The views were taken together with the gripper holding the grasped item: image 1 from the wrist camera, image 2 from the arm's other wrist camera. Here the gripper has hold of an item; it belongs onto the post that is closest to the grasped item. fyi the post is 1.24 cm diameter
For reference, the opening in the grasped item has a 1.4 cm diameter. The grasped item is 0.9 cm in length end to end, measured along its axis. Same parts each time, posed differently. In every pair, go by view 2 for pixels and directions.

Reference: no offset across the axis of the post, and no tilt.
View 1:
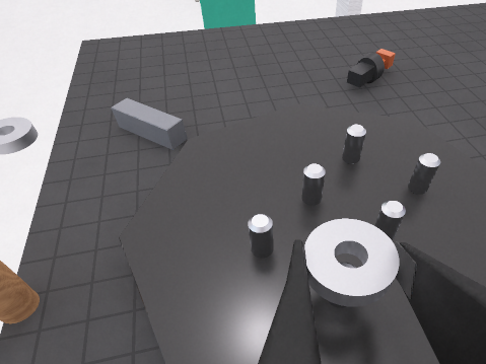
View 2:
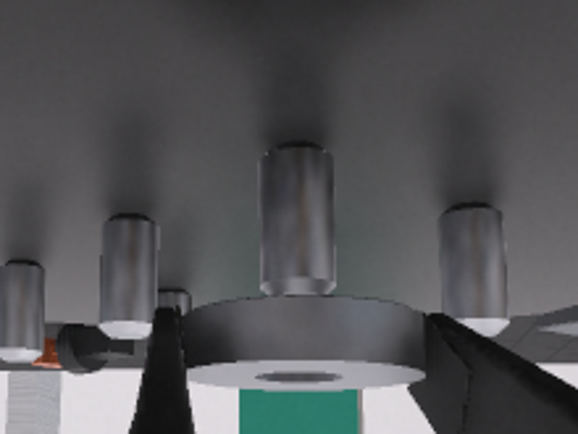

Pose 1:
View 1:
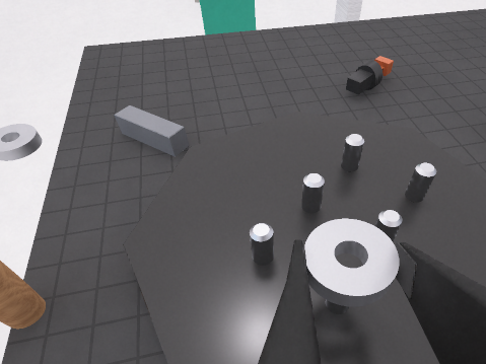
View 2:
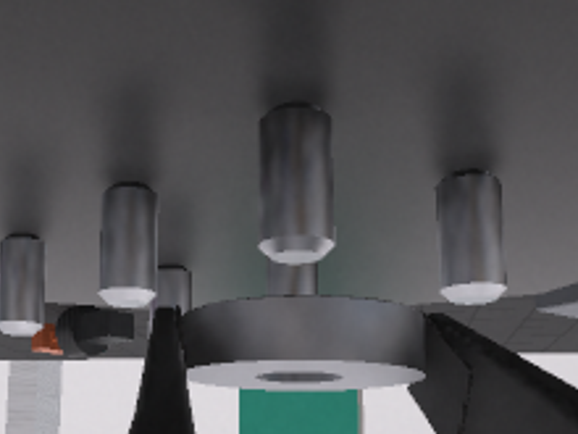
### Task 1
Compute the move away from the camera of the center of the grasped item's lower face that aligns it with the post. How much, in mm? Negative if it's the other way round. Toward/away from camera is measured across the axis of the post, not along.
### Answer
-0.3
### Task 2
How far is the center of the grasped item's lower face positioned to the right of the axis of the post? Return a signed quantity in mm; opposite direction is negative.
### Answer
+0.2
